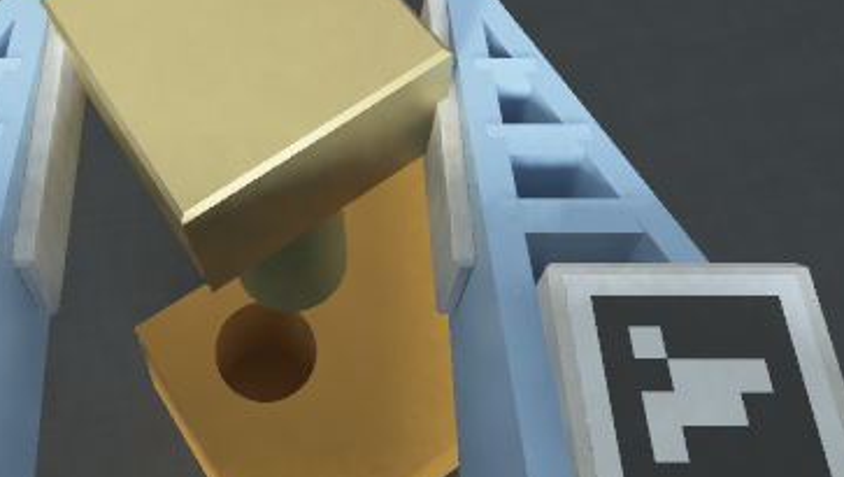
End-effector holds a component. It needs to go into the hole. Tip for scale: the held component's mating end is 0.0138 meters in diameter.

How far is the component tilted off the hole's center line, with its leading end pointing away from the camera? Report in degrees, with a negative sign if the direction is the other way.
3
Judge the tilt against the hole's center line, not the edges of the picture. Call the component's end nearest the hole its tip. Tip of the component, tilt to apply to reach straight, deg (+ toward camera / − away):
3°
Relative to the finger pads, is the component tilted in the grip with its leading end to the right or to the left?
Right
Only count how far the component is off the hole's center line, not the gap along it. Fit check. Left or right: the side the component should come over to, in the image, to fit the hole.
Left
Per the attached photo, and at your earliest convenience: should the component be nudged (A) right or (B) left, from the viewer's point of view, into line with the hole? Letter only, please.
B
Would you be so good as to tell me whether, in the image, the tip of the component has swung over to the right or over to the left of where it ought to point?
It has swung 5° over to the right.
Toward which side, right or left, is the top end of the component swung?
left
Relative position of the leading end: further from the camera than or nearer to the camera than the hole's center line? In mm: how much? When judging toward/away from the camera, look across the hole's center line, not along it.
4 mm further
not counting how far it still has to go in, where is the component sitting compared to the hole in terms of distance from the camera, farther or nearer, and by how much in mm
farther, 4 mm
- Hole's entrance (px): (265,350)
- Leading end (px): (291,256)
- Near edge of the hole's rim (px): (265,402)
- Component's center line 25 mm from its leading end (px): (270,168)
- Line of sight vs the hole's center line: 18 degrees
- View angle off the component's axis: 21 degrees
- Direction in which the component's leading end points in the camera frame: [0.09, 0.53, 0.84]
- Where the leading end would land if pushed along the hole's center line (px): (289,321)
